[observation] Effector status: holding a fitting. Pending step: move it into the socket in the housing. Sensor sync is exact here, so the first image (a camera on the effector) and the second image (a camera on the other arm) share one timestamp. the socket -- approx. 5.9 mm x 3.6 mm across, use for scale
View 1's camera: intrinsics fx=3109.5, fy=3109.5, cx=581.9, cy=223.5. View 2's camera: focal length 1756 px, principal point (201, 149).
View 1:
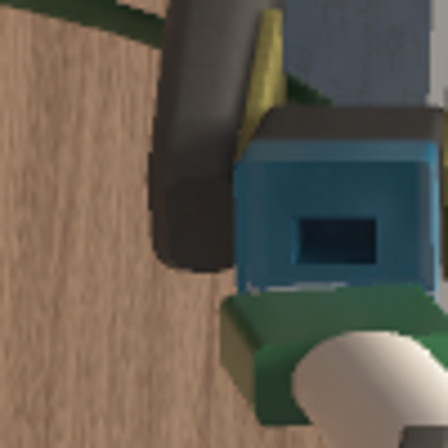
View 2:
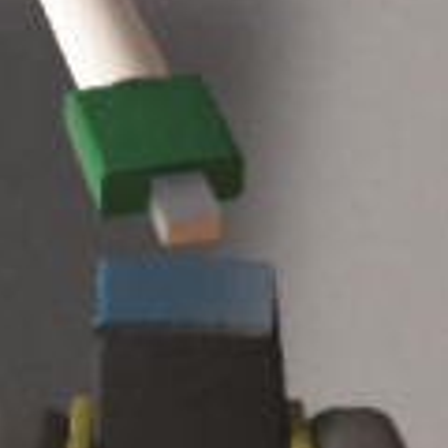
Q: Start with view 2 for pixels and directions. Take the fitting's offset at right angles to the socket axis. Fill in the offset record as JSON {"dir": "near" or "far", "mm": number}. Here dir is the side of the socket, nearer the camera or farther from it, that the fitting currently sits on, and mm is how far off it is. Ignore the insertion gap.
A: {"dir": "far", "mm": 1.4}
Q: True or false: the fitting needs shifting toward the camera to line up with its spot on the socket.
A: True
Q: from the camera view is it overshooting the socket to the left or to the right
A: to the right
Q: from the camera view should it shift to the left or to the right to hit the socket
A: to the left
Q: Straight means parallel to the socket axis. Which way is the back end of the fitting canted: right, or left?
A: It's canted left.
